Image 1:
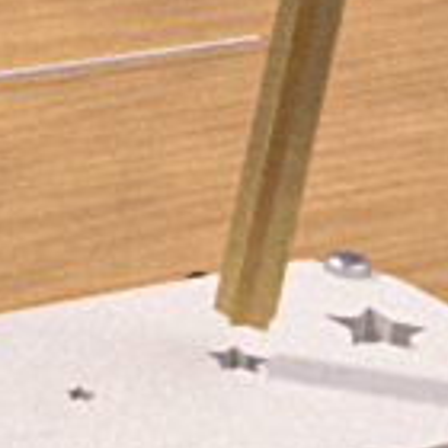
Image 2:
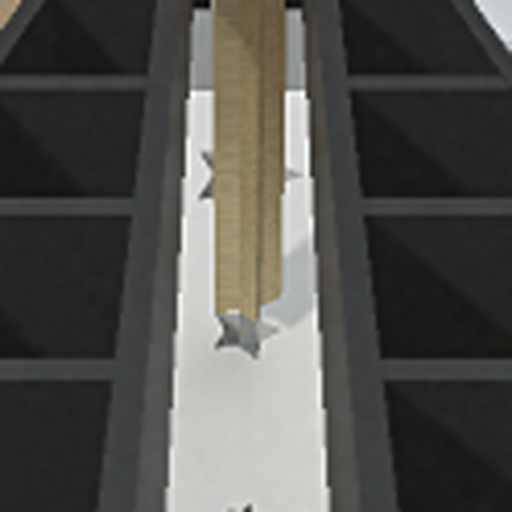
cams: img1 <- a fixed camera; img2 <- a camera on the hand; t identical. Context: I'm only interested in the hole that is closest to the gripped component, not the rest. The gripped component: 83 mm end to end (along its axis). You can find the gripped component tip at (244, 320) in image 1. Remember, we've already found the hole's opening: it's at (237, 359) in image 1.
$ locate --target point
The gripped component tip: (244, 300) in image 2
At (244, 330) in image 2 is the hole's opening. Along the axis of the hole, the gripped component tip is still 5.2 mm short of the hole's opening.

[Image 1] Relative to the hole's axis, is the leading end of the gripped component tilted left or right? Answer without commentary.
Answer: left

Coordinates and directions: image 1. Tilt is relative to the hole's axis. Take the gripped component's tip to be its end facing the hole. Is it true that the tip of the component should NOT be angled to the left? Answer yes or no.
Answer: yes

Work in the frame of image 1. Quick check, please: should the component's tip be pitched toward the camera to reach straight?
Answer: No

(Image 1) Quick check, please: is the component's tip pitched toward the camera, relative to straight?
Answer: Yes
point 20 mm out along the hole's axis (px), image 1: (264, 208)
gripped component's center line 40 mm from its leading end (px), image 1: (312, 12)
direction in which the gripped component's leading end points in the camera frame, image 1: [-0.20, 0.97, 0.15]
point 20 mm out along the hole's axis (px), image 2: (244, 210)
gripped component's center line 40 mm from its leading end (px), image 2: (246, 26)
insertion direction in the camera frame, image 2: [0.00, 0.81, 0.58]
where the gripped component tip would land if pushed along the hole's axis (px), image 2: (244, 330)
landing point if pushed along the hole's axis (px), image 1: (237, 359)

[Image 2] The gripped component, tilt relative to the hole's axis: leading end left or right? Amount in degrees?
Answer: 0°
